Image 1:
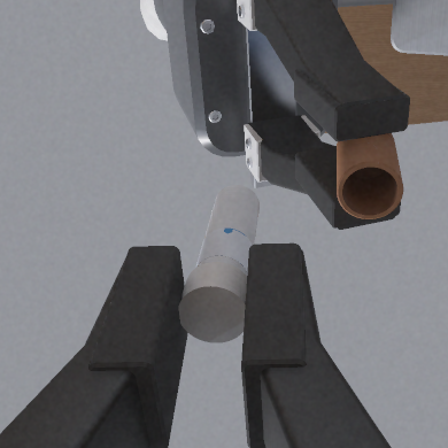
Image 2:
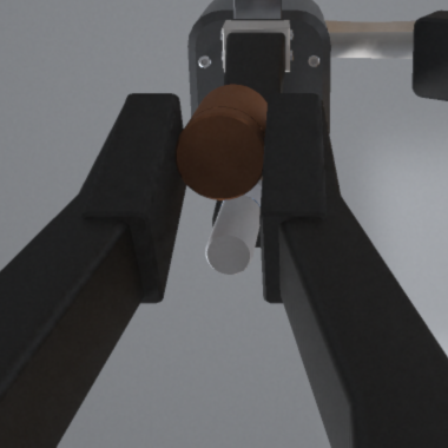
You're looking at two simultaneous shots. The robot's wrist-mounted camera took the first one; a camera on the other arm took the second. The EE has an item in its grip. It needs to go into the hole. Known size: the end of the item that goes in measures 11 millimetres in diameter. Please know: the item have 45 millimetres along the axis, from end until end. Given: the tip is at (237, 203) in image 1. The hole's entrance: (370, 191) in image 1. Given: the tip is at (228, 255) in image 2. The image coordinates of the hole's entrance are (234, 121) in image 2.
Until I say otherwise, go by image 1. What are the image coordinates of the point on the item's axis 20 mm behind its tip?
(228, 245)

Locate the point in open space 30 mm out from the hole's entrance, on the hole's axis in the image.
(376, 263)

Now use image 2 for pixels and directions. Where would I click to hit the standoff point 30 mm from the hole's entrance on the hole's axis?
(245, 91)

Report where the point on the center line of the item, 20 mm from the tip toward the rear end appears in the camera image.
(239, 217)

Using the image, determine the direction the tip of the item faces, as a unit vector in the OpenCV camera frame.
[-0.04, 0.24, -0.97]

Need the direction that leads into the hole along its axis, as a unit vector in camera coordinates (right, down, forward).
[0.00, 0.21, -0.98]

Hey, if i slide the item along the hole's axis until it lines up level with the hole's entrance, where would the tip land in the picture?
(227, 260)

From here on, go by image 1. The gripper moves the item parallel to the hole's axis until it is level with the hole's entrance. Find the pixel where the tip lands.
(239, 197)

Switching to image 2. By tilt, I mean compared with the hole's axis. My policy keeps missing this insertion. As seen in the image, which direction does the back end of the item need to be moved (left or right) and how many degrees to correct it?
Left, 2 degrees

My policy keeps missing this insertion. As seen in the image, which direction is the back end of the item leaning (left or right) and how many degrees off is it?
Right, 2 degrees

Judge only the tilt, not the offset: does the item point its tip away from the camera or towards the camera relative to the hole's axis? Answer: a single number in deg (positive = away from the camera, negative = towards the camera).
2

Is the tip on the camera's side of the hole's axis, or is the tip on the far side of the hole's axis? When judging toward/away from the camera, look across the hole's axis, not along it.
far side

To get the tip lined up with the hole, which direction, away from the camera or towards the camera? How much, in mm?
31.8 mm towards

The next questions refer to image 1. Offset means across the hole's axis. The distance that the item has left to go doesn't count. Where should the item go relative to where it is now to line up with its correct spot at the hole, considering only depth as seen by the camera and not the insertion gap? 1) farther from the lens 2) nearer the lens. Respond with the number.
2

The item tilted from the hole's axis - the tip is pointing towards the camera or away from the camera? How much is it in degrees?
2 degrees away

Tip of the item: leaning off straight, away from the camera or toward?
Away
